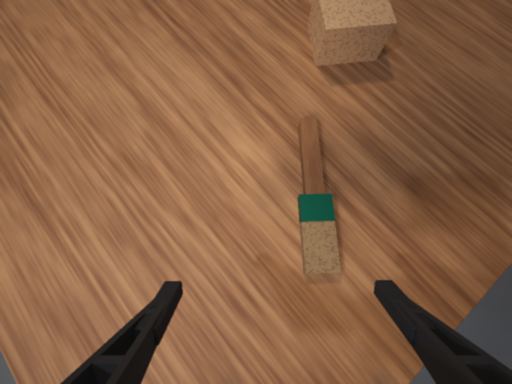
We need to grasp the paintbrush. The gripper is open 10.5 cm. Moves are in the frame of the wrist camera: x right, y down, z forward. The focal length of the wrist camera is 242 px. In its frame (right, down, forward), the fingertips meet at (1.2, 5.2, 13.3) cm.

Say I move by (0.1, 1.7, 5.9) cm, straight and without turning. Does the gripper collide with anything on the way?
No.

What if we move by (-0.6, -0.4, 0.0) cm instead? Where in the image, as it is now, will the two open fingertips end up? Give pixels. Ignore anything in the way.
(171, 279) and (362, 279)

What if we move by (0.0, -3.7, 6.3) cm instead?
(206, 211) and (335, 210)
